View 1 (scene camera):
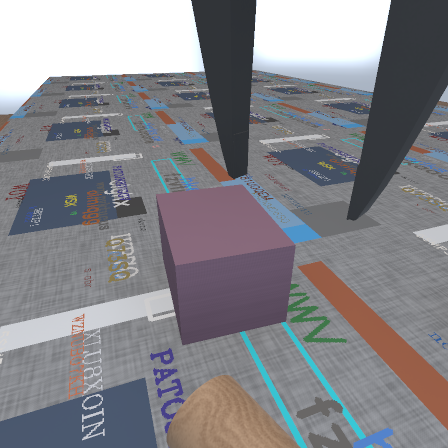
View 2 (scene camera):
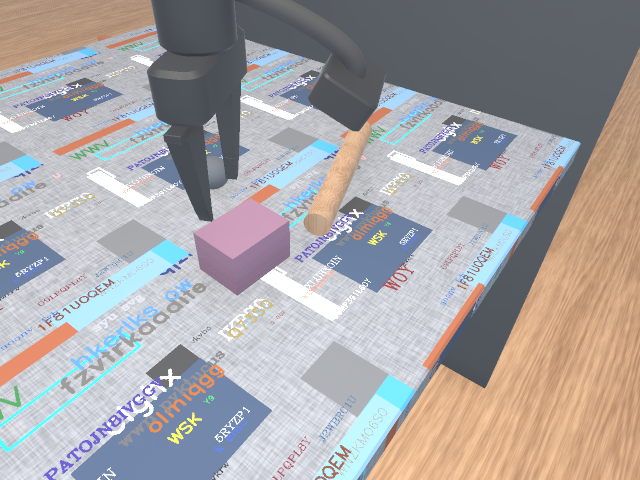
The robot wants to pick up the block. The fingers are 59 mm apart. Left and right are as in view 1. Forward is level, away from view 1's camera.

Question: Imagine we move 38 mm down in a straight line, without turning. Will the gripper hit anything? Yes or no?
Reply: Yes
